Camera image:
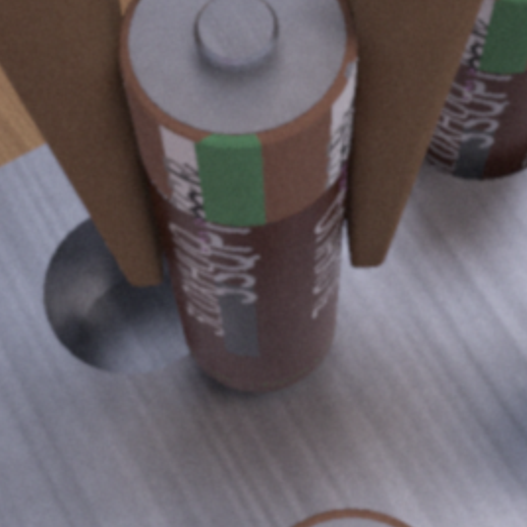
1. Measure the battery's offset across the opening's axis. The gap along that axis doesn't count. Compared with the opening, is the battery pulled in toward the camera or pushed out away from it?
Pulled in
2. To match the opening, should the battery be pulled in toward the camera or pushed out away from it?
Pushed out
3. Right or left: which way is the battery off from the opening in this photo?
It's off to the right.
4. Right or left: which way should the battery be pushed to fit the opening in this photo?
It should be pushed to the left.
